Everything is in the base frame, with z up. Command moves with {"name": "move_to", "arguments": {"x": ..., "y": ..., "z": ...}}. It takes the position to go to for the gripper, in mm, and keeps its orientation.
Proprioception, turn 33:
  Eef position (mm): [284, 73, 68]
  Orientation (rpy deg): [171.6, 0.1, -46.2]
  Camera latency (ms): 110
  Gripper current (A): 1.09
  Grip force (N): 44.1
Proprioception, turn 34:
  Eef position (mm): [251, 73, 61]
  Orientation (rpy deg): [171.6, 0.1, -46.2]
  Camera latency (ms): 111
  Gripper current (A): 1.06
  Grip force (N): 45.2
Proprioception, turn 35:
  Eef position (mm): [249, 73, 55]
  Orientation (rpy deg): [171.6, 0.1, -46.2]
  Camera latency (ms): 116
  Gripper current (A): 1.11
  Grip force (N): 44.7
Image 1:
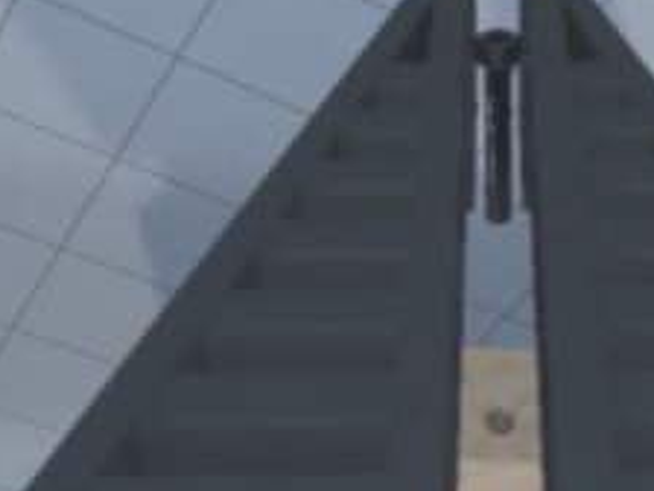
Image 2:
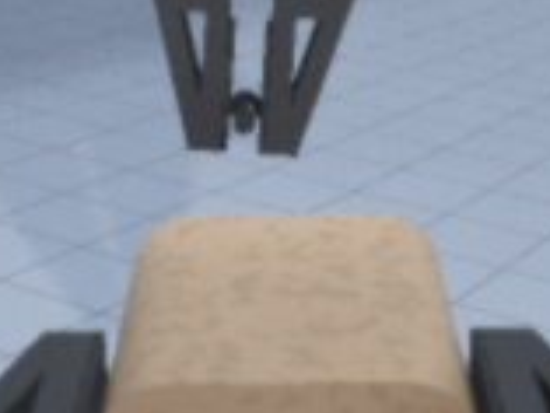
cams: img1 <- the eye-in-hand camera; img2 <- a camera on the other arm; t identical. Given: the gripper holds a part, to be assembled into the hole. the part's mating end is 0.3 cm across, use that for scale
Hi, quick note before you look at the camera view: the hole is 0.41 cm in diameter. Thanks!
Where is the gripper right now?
[249, 73, 55]
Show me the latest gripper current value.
1.11 A
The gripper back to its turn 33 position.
{"name": "move_to", "arguments": {"x": 284, "y": 73, "z": 68}}
